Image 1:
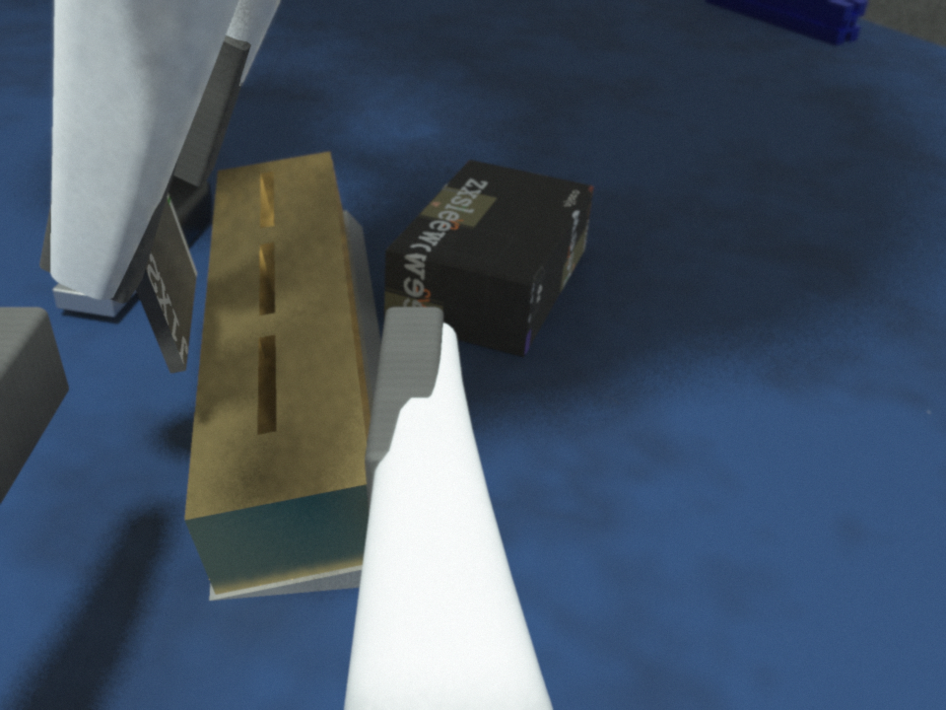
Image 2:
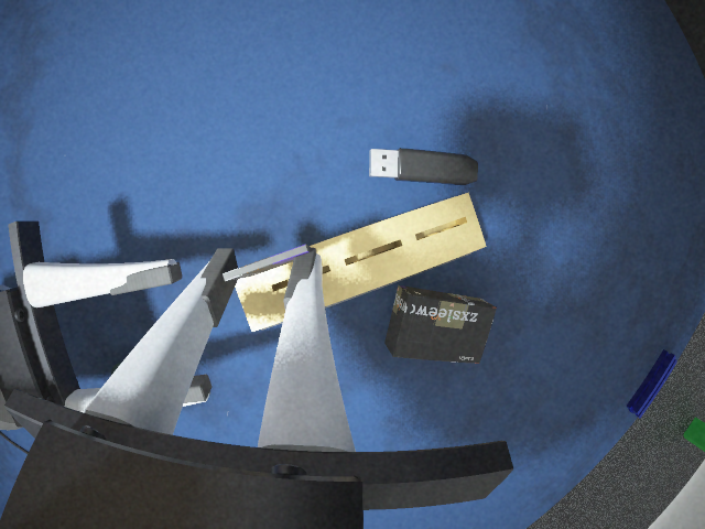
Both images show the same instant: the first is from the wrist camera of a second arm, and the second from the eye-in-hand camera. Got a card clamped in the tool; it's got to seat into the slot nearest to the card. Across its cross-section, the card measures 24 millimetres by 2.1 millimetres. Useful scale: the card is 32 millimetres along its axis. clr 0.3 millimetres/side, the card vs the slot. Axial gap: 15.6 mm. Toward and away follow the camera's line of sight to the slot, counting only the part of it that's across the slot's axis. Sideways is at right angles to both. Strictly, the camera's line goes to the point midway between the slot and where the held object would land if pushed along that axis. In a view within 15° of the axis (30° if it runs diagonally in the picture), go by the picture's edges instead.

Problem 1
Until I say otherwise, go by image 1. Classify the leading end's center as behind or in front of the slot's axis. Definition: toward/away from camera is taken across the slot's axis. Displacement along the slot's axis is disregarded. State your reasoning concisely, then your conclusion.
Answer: Leading end at (185, 320), slot at (267, 381)
Gap along the axis ≈ 15.6 mm
Pushed straight in, it lands at (214, 404)
Its miss has a component of 6.0 px toward the viewer
Scale that way ≈ 3.87 px/mm
Offset = 6.0 / 3.87 = 1.6 mm
Answer: In front
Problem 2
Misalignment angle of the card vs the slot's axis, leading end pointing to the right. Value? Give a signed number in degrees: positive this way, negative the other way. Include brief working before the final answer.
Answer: Leading end at (185, 320)
10 mm back along its center line: (162, 261)
If it were straight, that would be at (164, 260)
The difference has a component of 1.8 px to the left
At about 7.67 px/mm, that's 1.8 / 7.67 = 0.2 mm
Its back end leans asin(0.2 / 10) = 1° that way, so its leading end points to the right
Answer: 1
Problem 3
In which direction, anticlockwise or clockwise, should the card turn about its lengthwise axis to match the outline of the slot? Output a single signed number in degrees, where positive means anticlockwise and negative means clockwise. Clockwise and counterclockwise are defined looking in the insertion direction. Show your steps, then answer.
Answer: Across its leading end, its midline runs from (177, 322) to (192, 319)
Matched to the slot, that would run from (177, 322) to (192, 319)
So it's rolled about 0°
Answer: 0
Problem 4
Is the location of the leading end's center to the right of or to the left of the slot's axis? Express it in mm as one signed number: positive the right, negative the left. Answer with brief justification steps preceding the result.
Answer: Leading end at (185, 320), slot at (267, 381)
Gap along the axis ≈ 15.6 mm
Pushed straight in, it lands at (214, 404)
Its miss has a component of 57.3 px to the left
Scale that way ≈ 6.71 px/mm
Offset = 57.3 / 6.71 = 8.5 mm
Answer: -8.5
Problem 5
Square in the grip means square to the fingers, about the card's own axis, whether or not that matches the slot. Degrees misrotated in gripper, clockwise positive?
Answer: -19°
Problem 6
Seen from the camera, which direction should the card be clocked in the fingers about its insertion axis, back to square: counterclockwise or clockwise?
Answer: clockwise
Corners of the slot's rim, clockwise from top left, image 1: (258, 337), (275, 334), (276, 431), (257, 434)
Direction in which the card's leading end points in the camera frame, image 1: [0.12, 0.77, 0.62]
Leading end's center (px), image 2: (281, 262)
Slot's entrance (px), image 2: (300, 278)
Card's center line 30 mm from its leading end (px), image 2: (265, 262)
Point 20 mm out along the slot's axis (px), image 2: (297, 281)
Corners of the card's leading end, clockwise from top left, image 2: (250, 270), (312, 248), (314, 254), (251, 276)
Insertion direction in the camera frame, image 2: [-0.09, -0.02, 1.00]
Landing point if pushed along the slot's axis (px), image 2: (286, 262)
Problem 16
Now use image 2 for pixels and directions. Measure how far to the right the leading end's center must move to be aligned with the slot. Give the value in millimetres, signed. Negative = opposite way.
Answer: 5.7
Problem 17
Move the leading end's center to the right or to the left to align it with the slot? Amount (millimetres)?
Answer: Right, 5.7 mm
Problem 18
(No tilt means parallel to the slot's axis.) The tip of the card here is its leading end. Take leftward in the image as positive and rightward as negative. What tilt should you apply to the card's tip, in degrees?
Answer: 2°
